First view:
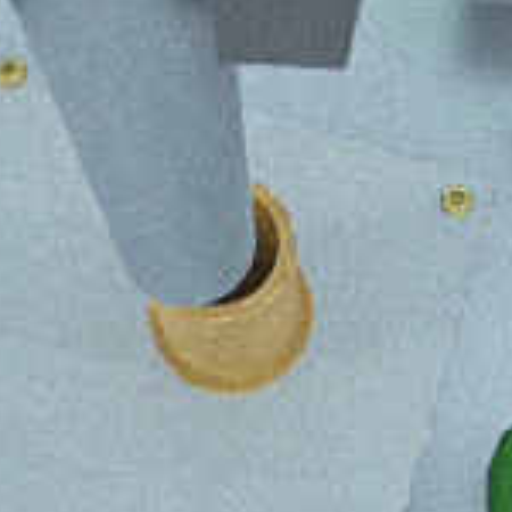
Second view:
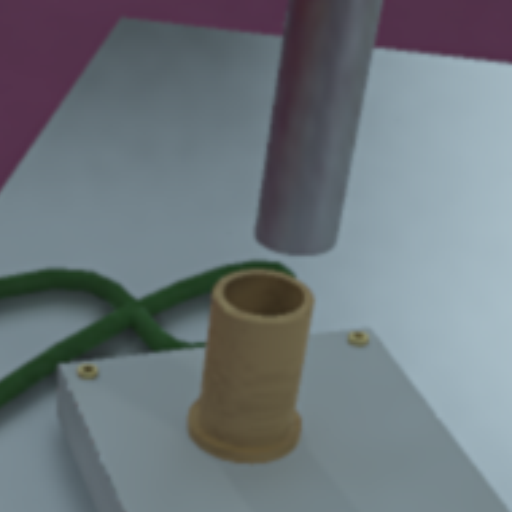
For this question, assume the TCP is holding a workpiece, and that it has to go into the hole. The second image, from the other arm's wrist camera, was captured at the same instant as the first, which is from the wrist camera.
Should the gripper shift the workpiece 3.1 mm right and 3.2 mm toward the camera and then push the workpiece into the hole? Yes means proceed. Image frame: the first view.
No. That move goes the wrong way. Move the workpiece 3.1 mm right and 3.2 mm away from the camera. Then guide it straight in.
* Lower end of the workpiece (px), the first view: [187, 241]
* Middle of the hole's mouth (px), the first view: [215, 244]
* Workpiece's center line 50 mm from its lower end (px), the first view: [140, 57]
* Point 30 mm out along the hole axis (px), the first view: [194, 154]
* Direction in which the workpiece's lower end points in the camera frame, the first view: [-0.04, 0.30, 0.95]
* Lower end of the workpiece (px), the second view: [295, 236]
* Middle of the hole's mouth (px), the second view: [263, 294]
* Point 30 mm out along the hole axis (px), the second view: [285, 152]
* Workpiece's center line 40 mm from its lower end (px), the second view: [330, 26]
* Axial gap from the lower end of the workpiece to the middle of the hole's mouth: 12.7 mm
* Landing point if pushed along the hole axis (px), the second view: [286, 294]
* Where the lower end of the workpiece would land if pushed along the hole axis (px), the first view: [197, 273]
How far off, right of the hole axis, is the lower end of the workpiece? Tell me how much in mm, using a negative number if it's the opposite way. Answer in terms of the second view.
4.3
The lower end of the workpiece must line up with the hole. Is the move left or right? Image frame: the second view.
Left
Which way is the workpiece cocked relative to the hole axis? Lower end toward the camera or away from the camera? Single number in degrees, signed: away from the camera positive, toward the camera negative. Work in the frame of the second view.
-1
